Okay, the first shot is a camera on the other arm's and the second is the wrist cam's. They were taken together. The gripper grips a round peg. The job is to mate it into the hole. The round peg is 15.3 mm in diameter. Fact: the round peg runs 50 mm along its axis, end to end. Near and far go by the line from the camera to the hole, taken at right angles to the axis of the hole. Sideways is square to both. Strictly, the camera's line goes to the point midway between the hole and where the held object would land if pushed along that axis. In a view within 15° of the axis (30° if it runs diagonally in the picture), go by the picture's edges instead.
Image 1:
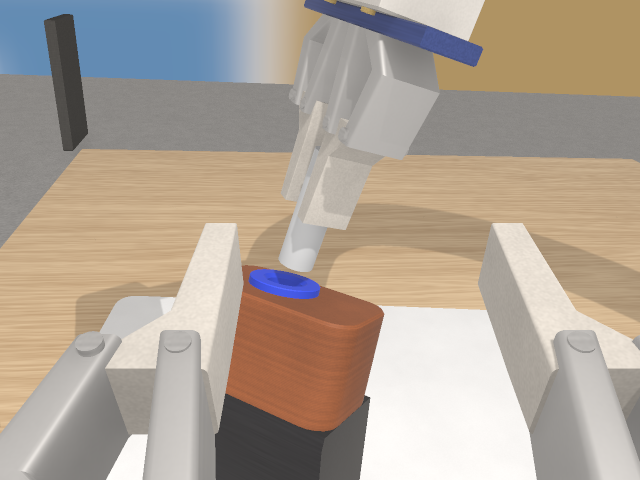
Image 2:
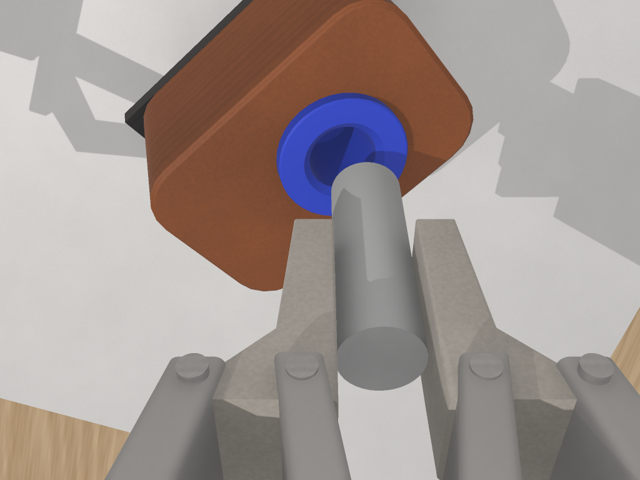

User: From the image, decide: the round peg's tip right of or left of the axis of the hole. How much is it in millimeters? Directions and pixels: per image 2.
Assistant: right, 1 mm
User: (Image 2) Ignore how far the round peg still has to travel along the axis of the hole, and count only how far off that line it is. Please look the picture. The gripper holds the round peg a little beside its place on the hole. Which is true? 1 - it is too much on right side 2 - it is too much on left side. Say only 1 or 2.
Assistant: 1
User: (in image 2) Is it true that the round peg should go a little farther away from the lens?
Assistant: No
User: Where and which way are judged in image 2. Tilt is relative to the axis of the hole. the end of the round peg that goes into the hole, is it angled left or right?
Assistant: right
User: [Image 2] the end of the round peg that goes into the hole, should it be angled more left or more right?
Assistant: left
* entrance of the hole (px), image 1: x=285, y=279
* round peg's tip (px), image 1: x=295, y=262
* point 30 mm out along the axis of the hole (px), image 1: x=300, y=210
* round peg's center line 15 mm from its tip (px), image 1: x=306, y=231
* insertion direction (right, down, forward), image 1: [-0.21, 0.96, 0.16]
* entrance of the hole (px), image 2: x=344, y=161
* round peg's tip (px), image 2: x=365, y=191
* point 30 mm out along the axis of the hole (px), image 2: x=386, y=238
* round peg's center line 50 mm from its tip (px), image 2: x=381, y=359
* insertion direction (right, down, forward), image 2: [-0.24, -0.58, 0.78]
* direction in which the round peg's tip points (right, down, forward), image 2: [0.00, -0.61, 0.79]
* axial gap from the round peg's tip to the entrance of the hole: 7 mm
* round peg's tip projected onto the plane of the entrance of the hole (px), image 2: x=356, y=176
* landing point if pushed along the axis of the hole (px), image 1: x=292, y=278
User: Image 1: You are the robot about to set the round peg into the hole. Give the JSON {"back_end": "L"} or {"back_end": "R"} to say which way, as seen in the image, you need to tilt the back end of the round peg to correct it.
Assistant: {"back_end": "L"}
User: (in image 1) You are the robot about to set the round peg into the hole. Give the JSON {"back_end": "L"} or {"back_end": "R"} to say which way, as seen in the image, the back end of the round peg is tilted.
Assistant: {"back_end": "R"}
